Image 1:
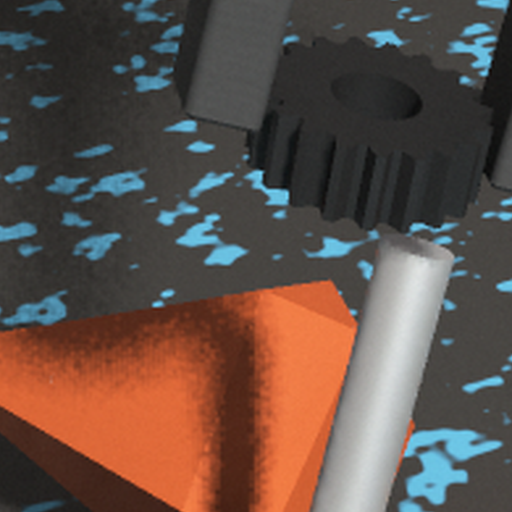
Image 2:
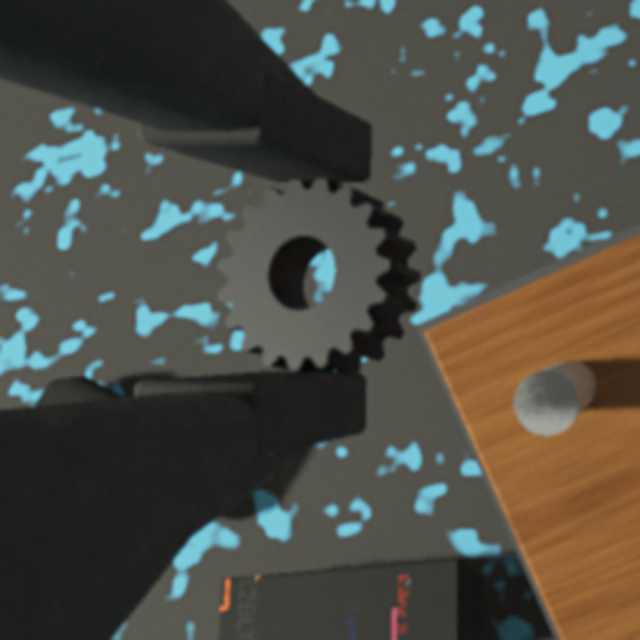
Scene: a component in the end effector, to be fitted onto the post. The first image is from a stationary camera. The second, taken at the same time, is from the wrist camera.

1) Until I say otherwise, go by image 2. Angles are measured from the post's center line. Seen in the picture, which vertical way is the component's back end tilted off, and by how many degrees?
Up, 7.2°
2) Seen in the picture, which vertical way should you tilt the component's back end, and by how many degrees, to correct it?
Down, 7.2°
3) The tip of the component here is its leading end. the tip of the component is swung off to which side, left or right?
right
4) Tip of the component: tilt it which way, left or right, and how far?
16.4° to the left
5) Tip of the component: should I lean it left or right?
Left.
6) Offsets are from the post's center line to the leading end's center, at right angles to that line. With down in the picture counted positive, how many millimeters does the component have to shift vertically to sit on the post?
15.5 mm
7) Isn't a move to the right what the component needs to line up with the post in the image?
Yes
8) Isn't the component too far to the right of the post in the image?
No
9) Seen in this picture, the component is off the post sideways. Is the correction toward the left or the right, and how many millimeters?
Toward the right, 25.4 mm
